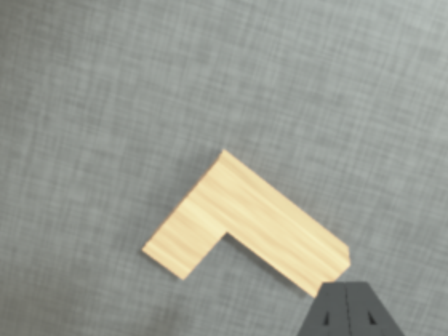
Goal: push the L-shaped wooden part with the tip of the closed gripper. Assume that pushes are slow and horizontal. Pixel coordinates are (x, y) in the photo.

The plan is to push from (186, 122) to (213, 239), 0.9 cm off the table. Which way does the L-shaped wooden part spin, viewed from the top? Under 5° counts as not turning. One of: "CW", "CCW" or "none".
CCW
